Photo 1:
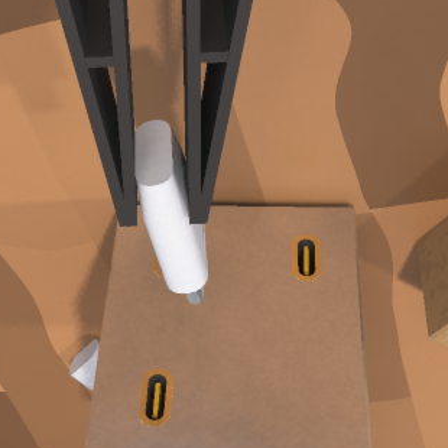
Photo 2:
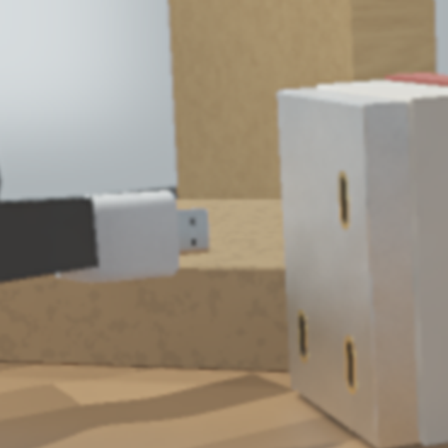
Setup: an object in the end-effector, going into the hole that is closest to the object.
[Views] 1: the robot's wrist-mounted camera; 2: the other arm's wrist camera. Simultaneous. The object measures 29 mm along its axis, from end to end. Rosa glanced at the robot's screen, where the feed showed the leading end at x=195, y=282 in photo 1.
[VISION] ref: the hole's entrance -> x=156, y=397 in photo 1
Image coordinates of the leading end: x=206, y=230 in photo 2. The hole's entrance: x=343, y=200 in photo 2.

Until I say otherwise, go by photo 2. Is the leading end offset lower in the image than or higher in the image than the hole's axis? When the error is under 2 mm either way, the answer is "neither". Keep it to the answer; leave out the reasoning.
lower

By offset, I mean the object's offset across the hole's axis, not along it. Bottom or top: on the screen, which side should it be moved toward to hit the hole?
top

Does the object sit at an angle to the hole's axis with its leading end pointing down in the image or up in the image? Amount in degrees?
down, 1°

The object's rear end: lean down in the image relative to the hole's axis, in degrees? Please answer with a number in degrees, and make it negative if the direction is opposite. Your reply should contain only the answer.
-1

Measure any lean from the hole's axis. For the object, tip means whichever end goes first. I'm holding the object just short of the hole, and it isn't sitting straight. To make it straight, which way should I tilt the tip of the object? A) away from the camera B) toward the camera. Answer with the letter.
B

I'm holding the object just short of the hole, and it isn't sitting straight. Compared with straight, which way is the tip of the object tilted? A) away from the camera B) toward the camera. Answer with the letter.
A

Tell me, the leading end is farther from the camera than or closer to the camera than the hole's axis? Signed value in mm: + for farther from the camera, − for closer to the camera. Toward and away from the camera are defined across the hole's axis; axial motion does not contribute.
7.9

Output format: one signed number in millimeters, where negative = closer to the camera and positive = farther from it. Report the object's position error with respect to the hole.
7.9
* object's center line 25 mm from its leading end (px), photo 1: x=159, y=172
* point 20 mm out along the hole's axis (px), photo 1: x=146, y=322
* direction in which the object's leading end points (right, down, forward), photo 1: [0.24, 0.70, 0.68]
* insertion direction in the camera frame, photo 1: [0.10, 0.73, 0.67]
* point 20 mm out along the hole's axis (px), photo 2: x=240, y=210
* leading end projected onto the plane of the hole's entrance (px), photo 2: x=330, y=218
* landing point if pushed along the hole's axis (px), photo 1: x=202, y=376

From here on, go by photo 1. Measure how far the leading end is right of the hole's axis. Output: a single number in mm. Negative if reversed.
7.9

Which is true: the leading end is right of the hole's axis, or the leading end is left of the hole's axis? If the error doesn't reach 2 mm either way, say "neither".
right
